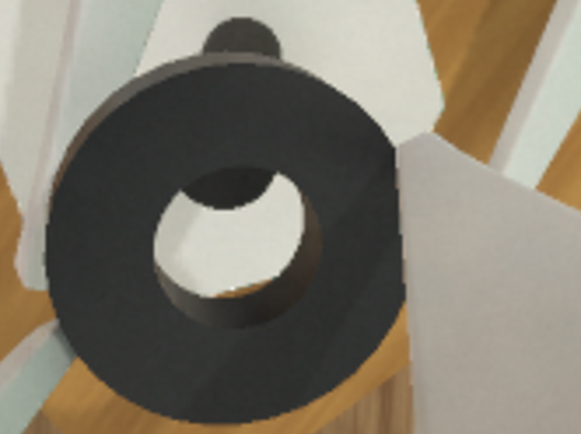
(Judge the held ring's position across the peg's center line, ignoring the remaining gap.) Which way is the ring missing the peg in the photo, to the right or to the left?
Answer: It's missing it to the right.

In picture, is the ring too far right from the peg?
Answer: Yes

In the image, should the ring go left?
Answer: Yes

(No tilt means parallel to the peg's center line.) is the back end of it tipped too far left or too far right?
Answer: right

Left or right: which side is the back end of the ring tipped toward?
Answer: Right

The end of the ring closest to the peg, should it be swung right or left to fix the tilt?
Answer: It should be swung right.

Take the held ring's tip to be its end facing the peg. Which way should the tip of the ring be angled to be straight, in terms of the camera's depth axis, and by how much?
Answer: Toward the camera, 8°

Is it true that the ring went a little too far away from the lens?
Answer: Yes
